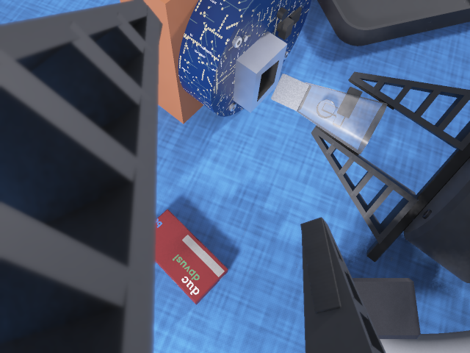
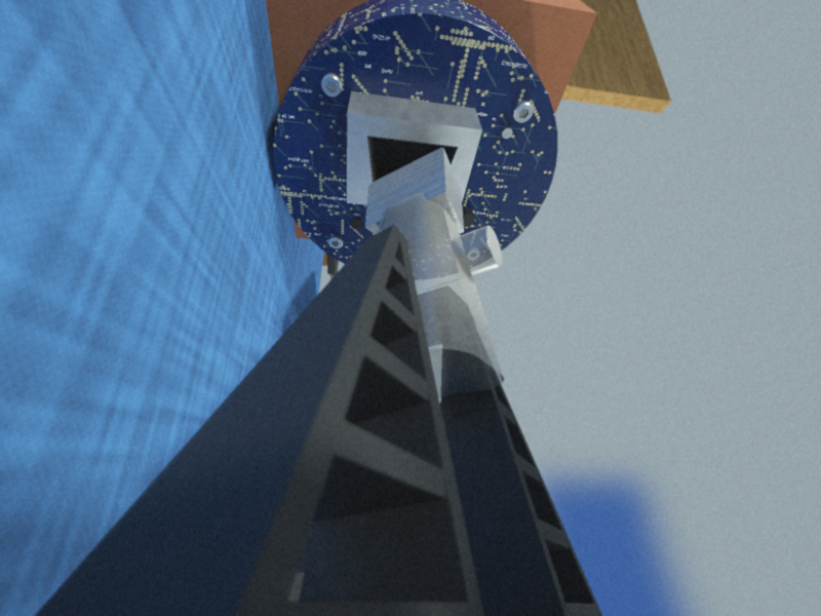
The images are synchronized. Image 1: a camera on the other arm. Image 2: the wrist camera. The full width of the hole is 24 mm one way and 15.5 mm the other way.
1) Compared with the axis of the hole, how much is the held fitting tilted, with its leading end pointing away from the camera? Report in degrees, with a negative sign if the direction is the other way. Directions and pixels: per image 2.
-12

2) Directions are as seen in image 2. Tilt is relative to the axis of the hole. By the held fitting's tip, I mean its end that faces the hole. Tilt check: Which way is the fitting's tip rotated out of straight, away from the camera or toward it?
The tip is rotated 12° toward the camera.

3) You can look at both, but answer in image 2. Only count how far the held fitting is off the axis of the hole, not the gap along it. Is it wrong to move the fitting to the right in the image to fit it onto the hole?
Yes

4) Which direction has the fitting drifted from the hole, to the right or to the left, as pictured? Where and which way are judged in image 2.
It has drifted to the right.

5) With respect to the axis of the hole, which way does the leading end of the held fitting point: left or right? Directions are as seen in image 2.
Right

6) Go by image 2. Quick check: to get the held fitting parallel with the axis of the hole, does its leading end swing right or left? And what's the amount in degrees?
3 degrees left

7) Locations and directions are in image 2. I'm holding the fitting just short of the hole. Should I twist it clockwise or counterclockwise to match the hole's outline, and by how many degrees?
Clockwise, 40 degrees.

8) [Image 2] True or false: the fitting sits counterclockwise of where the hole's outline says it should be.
True.

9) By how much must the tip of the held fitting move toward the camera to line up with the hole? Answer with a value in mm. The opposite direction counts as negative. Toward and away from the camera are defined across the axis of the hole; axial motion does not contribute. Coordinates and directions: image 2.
-0.3
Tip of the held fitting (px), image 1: [279, 86]
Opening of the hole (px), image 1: [267, 80]
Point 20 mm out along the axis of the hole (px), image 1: [295, 99]
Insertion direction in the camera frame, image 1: [-0.77, -0.60, 0.23]
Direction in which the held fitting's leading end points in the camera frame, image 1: [-0.88, -0.44, 0.15]
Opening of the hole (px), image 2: [409, 169]
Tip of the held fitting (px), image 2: [418, 183]
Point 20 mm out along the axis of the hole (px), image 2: [411, 210]
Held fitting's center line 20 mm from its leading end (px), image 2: [418, 241]
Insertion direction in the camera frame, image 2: [-0.03, -0.77, 0.64]
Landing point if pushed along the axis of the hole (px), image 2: [417, 167]
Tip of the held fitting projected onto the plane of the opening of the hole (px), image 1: [267, 78]

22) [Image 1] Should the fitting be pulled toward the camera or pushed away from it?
pushed

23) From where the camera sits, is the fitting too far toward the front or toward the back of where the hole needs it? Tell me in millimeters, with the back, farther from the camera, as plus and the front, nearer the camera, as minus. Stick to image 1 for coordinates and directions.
-2.2 mm

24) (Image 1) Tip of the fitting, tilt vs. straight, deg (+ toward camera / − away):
7°
